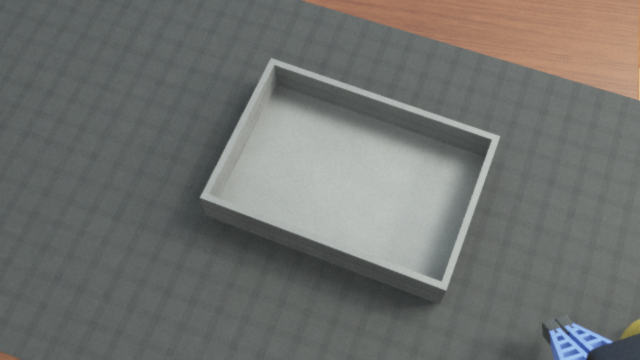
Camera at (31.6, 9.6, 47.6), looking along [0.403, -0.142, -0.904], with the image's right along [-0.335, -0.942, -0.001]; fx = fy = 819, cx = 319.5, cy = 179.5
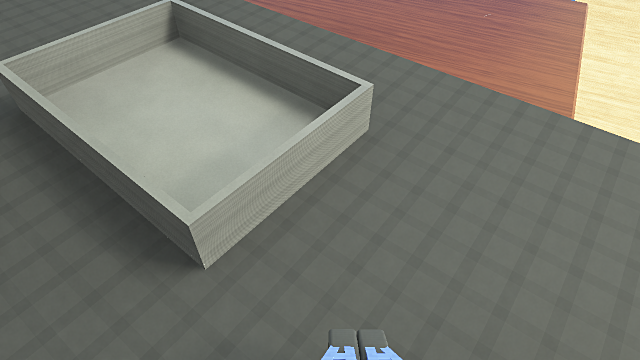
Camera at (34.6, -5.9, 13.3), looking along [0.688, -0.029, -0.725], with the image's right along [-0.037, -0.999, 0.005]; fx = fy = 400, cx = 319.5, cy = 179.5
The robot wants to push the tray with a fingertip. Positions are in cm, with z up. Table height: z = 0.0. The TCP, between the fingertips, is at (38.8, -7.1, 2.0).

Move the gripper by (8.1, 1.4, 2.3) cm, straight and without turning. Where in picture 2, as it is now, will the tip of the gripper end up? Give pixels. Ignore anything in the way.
(301, 104)

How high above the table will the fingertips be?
4.4 cm

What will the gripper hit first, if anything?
Nothing
